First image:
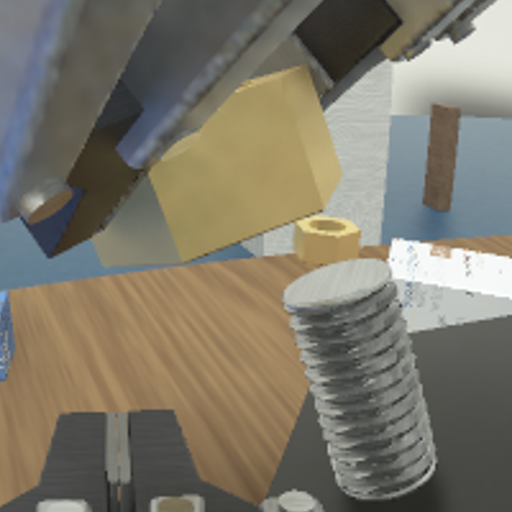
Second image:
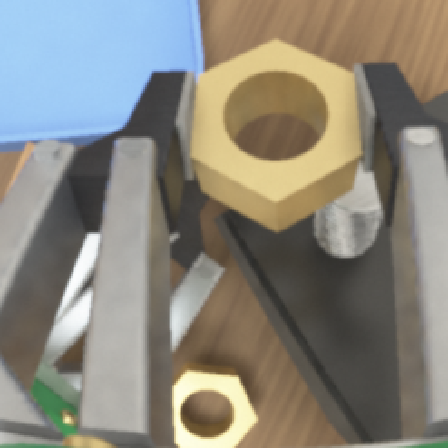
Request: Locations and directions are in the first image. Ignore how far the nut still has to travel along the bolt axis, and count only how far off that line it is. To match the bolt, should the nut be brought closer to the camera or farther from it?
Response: Farther
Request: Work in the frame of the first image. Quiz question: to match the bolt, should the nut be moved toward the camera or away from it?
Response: Away from it
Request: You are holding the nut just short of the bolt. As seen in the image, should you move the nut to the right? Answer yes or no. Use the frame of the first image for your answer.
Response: Yes
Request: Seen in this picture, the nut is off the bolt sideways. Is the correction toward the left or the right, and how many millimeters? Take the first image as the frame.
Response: Toward the right, 13 mm
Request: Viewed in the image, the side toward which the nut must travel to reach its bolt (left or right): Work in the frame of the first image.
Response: Right
